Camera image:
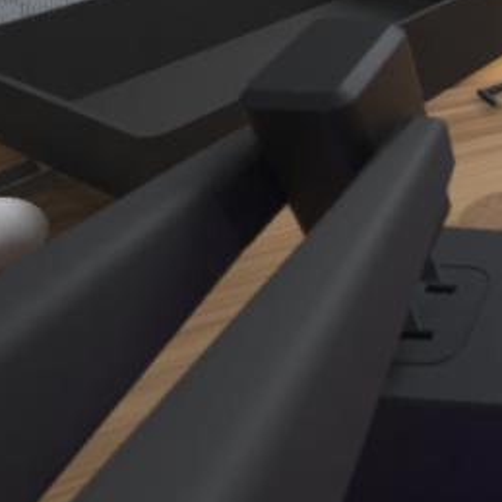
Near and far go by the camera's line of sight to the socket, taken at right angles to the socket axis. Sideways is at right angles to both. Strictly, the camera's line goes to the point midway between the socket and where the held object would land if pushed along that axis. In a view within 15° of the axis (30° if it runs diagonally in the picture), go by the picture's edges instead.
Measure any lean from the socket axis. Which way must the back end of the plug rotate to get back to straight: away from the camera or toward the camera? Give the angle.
Away from the camera, 3°
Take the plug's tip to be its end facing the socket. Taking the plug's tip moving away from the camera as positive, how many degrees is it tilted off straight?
3°
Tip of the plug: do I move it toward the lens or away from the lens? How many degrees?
Toward the lens, 3°
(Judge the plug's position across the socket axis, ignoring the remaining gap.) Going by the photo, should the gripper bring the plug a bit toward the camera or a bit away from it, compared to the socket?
A bit away from the camera, 1.2 mm.
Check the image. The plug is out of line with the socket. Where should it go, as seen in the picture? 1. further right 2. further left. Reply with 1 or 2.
1
